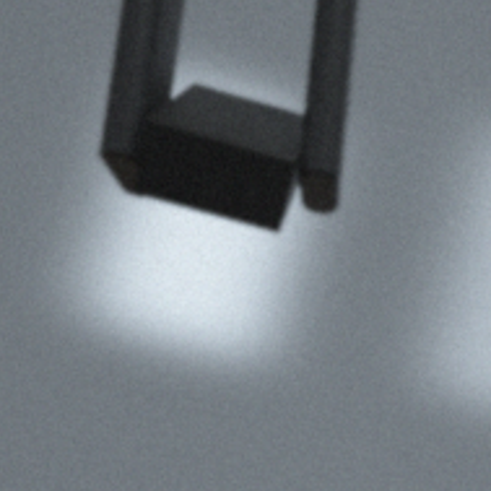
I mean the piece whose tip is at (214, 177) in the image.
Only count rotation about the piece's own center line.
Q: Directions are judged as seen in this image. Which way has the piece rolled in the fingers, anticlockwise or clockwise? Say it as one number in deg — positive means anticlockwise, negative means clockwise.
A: -11
